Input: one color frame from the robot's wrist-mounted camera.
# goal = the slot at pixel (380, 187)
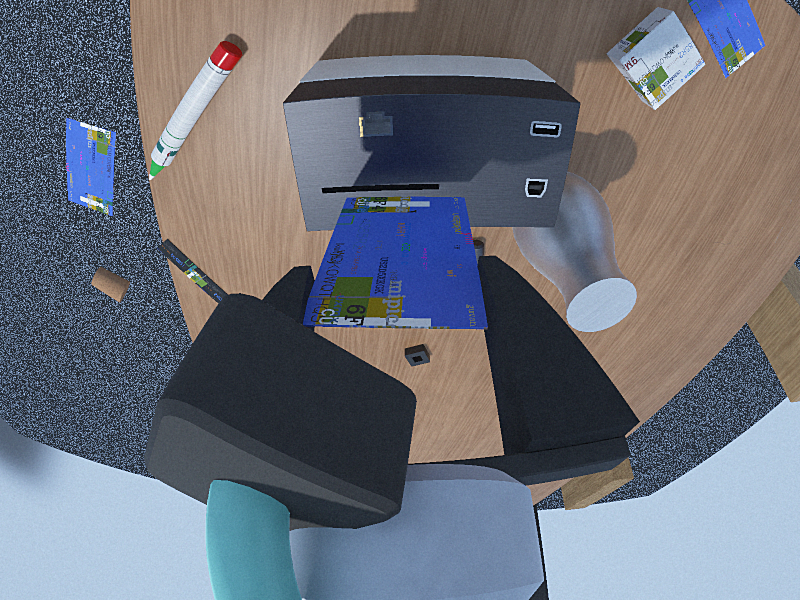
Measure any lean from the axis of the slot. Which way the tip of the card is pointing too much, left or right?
It points too much to the right.

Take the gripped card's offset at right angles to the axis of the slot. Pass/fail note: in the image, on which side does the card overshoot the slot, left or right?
Right

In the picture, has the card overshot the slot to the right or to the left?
It has overshot to the right.

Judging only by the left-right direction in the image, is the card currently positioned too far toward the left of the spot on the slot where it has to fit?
No

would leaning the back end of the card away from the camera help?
yes

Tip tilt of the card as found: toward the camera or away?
As found, the tip is tilted 6° away from the camera.
